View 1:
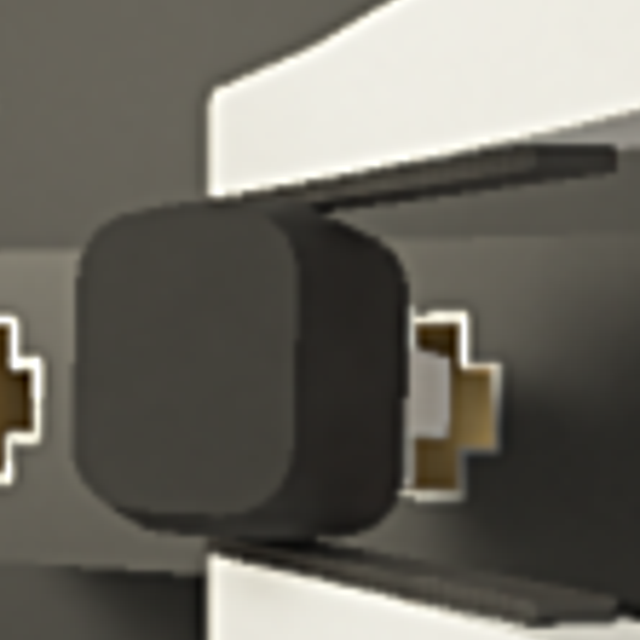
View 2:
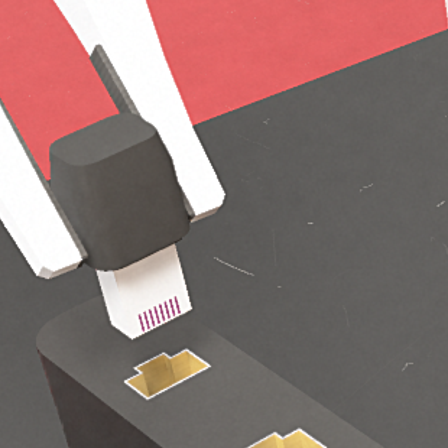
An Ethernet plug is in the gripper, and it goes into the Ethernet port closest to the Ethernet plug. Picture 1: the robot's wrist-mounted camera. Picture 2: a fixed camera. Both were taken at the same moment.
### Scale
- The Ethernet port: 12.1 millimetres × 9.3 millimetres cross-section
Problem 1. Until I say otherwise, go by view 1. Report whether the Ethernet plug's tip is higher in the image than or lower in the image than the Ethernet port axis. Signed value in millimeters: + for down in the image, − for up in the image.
0
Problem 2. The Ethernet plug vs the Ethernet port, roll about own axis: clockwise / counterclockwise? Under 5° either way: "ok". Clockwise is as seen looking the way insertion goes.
ok
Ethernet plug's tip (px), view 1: (362, 397)
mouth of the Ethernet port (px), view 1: (407, 406)
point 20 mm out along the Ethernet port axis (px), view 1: (324, 389)
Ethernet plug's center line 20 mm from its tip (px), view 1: (265, 377)
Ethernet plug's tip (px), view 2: (152, 317)
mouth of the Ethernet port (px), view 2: (167, 374)
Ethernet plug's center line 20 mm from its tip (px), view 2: (123, 214)
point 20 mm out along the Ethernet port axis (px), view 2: (140, 275)
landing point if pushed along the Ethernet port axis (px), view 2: (167, 373)
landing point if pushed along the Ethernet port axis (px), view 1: (408, 406)
